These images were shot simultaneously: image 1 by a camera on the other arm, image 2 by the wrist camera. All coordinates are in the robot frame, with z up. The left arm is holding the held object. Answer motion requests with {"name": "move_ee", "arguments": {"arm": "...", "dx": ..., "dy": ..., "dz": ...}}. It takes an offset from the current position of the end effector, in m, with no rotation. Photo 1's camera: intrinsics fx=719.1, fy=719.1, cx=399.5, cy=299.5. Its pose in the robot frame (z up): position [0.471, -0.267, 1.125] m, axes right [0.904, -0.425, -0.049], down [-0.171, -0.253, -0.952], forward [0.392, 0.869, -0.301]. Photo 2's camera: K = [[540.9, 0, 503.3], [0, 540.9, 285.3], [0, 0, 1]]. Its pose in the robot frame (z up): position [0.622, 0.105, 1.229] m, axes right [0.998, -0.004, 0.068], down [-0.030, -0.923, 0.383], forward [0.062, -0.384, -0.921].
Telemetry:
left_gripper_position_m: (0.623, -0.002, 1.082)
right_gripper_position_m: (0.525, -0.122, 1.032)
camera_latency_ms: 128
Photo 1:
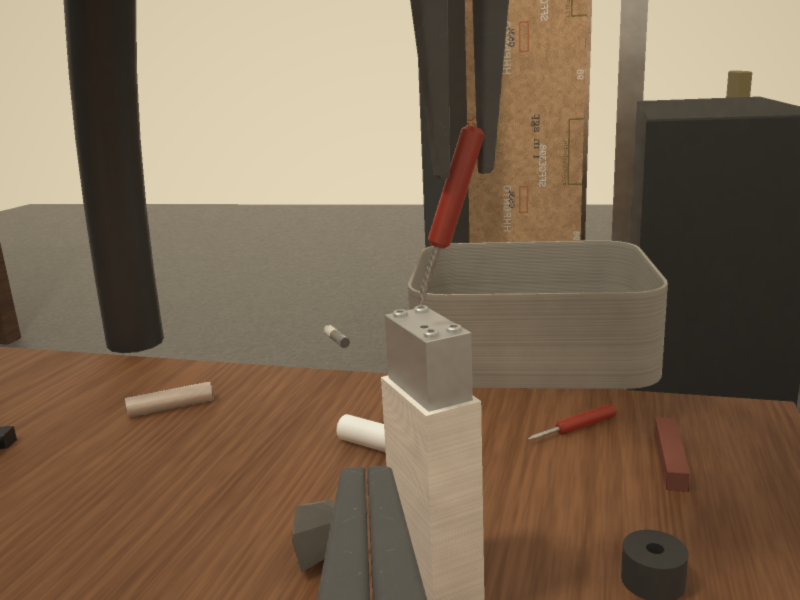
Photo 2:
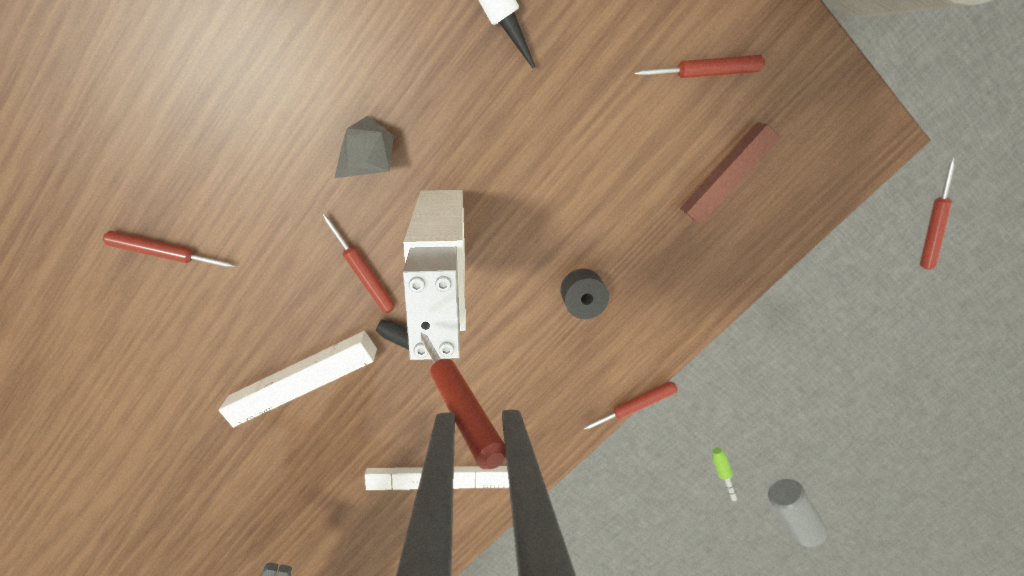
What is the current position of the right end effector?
(0.525, -0.122, 1.032)
